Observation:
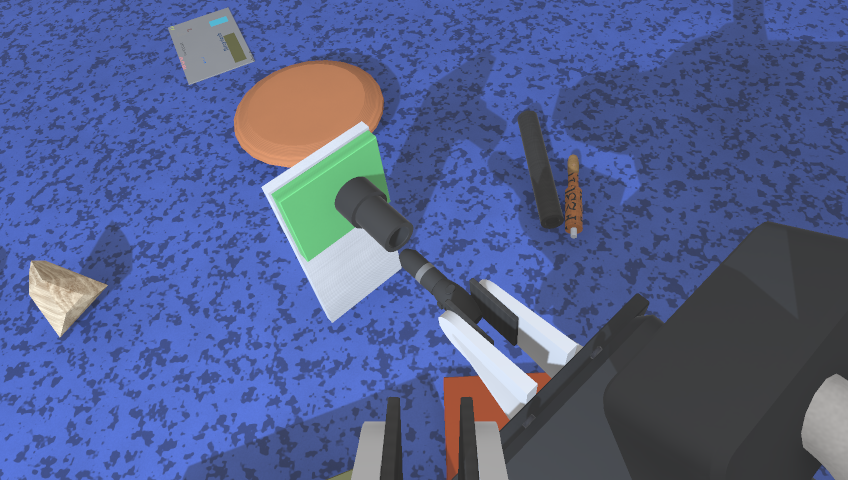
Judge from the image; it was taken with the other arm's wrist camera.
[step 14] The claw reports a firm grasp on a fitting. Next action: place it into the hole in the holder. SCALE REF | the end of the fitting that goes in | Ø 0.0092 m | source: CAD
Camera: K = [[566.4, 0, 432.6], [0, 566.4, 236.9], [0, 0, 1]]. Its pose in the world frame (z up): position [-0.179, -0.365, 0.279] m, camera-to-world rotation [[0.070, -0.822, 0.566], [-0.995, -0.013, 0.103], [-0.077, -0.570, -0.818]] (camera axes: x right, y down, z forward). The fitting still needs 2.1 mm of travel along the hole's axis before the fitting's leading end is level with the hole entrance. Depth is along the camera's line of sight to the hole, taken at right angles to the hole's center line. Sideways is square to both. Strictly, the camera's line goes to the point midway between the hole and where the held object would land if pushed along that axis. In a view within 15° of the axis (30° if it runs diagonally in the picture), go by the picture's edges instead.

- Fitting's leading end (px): [403, 253]
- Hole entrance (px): [399, 237]
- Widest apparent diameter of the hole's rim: 25 px
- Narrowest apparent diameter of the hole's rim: 13 px
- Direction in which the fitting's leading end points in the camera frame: [-0.69, -0.59, 0.42]
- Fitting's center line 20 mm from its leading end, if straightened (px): [435, 282]
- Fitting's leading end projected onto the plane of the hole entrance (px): [400, 250]
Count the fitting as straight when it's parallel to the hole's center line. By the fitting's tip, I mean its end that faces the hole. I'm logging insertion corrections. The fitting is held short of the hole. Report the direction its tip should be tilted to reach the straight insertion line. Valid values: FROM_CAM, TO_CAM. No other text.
FROM_CAM
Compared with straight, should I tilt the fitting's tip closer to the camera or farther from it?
Farther from the camera.
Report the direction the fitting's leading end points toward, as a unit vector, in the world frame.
[0.68, 0.74, 0.04]
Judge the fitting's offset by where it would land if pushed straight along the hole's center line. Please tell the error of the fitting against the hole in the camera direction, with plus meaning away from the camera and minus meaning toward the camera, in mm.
+8.2 mm
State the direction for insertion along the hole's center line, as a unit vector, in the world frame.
[0.69, 0.72, 0.00]
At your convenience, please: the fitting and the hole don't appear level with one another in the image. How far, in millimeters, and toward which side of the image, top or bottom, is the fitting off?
Toward the bottom, 3.8 mm
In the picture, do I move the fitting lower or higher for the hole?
Move it higher in the picture.
